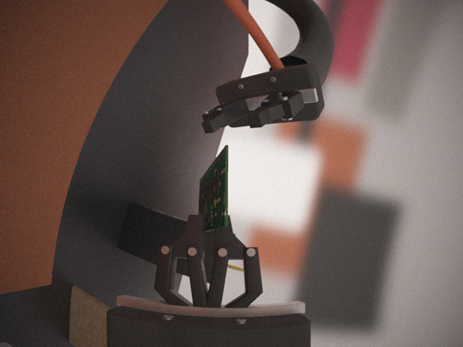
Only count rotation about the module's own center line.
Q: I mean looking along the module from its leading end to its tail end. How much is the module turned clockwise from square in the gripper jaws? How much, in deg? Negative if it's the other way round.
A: -20
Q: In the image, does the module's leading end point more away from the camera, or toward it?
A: away
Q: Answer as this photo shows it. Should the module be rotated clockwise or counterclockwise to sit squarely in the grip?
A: counterclockwise
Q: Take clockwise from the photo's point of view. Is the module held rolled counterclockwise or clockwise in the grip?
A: clockwise
